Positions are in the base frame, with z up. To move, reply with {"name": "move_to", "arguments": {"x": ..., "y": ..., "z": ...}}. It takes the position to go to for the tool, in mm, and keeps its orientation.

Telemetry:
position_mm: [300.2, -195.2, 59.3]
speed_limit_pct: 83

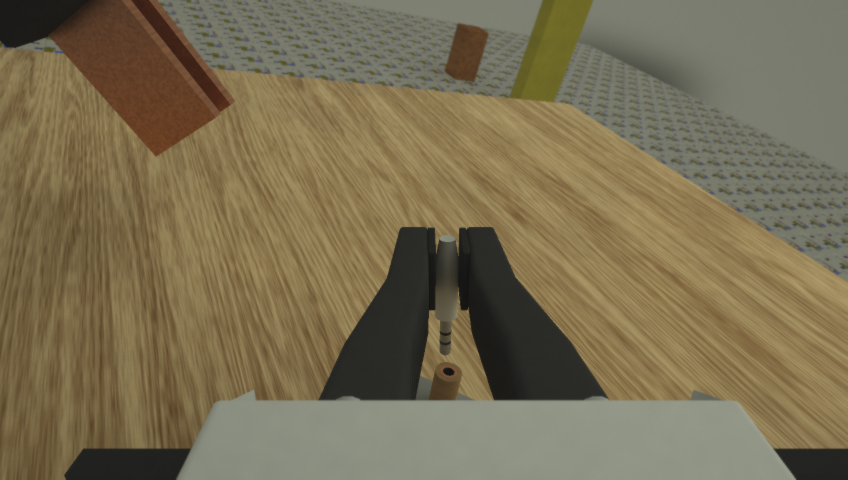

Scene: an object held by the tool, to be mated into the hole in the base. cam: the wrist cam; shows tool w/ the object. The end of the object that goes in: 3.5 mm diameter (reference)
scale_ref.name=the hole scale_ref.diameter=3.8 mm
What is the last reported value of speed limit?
83%

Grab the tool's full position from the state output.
[300.2, -195.2, 59.3]
